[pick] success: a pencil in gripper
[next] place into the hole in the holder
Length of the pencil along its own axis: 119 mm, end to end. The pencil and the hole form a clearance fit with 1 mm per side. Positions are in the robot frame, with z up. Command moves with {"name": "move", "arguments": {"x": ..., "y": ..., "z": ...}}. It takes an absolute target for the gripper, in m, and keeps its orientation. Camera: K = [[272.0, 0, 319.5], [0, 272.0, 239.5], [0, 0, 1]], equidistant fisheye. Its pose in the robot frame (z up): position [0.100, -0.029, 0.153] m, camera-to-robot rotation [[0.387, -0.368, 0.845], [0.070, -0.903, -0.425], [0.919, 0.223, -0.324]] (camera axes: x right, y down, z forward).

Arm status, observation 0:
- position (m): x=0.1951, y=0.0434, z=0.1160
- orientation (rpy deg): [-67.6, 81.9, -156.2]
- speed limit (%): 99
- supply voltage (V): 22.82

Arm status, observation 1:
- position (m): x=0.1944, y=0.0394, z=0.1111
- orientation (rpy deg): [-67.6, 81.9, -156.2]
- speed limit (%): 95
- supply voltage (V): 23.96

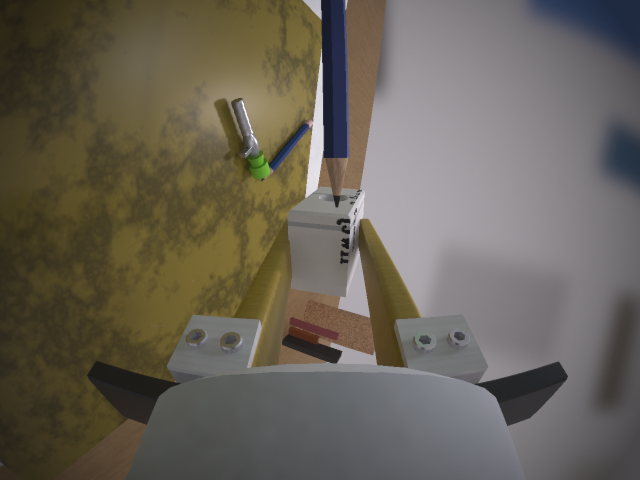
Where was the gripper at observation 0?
x=0.1951, y=0.0434, z=0.1160
